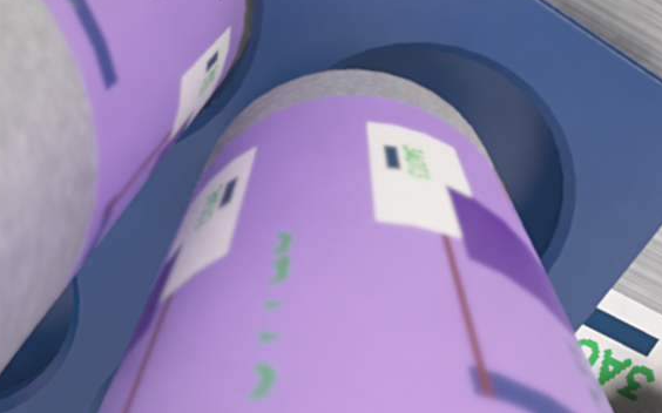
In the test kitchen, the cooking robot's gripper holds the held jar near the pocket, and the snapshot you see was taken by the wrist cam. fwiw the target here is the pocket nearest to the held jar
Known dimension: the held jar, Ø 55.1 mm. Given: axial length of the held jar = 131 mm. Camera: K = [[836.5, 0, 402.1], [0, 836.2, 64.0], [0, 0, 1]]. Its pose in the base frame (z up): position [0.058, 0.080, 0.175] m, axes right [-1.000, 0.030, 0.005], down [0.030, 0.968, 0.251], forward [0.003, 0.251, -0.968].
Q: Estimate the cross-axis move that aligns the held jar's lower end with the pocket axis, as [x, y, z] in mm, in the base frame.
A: [-12.6, 1.1, 0.0]
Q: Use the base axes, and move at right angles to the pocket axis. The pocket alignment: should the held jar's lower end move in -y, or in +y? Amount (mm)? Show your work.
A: Move right ≈ 12.6 mm, along [-1.00, 0.07, 0.00]
Move away from the camera ≈ 0.1 mm, along [0.07, 1.00, 0.00]
y: 12.6 × 0.07 + 0.1 × 1.0 = 1.0 mm
Answer: 1.0 mm +y
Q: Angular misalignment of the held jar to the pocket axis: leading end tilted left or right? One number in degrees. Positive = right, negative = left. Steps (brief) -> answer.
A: Leading end at (349, 210)
50 mm back along its center line: (353, 372)
If it were straight, that would be at (327, 374)
The difference has a component of 26.2 px right
At about 7.83 px/mm, that's 26.2 / 7.83 = 3.3 mm
Its back end leans asin(3.3 / 50) = 4° that way, so its leading end points left
Answer: -4
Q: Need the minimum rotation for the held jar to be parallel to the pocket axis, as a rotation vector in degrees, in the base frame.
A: [0, 4, 0]
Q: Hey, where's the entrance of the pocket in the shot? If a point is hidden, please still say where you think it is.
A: (416, 197)
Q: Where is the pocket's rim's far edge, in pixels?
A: (409, 329)
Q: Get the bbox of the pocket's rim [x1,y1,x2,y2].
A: [268, 53, 565, 329]
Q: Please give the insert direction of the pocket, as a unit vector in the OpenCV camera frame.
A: [0.00, -0.25, 0.97]
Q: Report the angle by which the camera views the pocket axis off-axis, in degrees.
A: 24
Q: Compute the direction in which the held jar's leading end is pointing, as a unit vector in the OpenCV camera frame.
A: [-0.07, -0.25, 0.97]
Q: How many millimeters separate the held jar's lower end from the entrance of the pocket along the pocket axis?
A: 7.4 mm
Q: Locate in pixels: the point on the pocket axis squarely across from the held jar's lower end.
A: (417, 213)
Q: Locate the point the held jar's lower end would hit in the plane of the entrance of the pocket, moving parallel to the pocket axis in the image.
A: (351, 194)
